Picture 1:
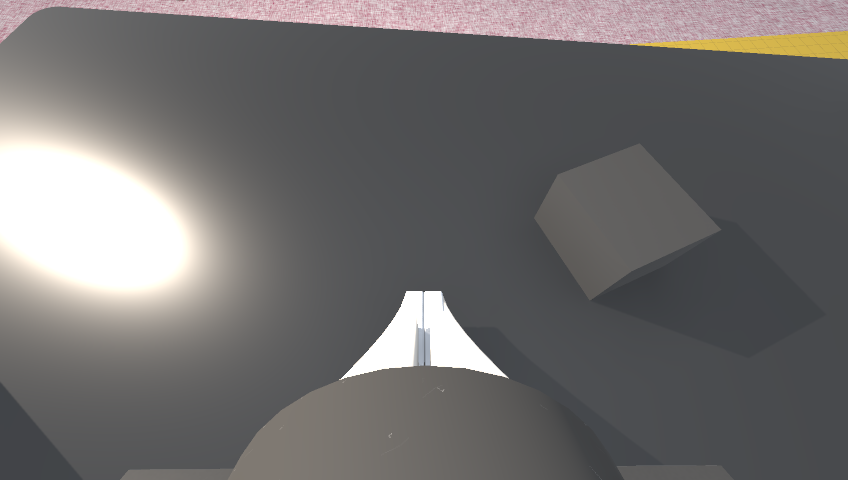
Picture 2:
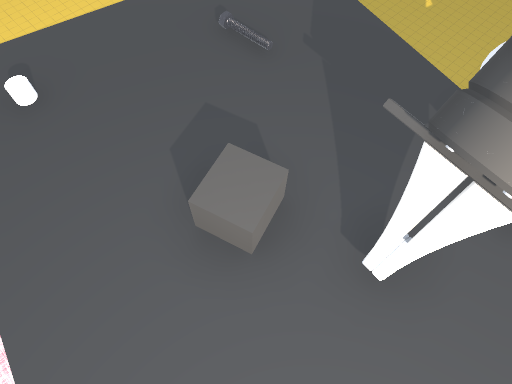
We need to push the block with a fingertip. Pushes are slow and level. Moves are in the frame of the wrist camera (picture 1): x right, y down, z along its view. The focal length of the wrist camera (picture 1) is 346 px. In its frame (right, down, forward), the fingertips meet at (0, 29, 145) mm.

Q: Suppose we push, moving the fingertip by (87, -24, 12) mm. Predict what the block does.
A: It slides, and turns counterclockwise by about 30° (seen from above).

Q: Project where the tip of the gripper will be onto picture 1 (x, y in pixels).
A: (617, 250)
